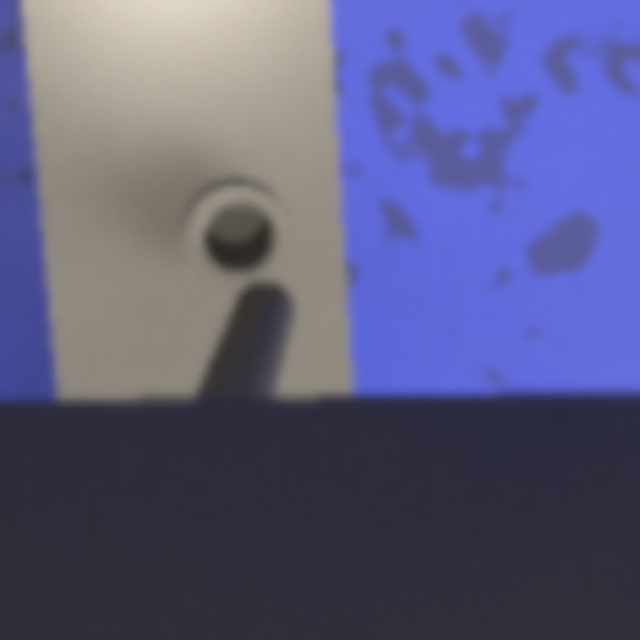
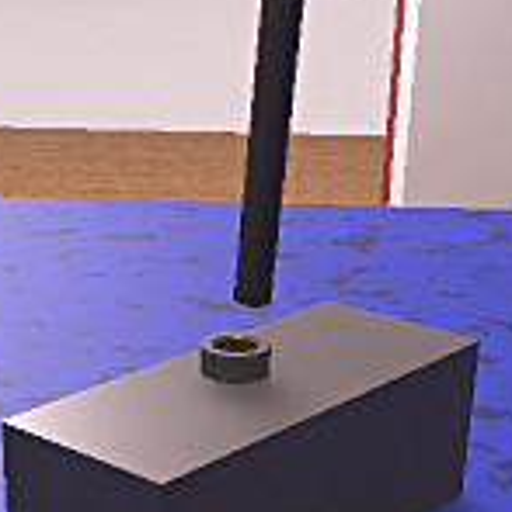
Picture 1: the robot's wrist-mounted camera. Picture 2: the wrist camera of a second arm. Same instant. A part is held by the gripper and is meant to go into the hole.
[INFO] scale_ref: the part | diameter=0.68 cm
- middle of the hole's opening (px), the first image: (237, 238)
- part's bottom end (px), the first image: (264, 310)
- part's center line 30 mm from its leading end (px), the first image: (242, 376)
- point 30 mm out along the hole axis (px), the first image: (246, 301)
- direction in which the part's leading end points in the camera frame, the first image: [0.12, -0.12, 0.99]
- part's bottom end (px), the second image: (252, 299)
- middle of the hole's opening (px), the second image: (235, 343)
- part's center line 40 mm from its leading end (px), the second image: (275, 70)
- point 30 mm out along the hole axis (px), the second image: (241, 171)
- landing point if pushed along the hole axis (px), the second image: (251, 331)
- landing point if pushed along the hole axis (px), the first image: (262, 297)
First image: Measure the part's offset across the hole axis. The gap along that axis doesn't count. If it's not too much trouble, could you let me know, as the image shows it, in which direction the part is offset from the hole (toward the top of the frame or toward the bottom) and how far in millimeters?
Toward the bottom of the frame, 7 mm
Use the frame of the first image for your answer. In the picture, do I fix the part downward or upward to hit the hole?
Fix it upward in the picture.
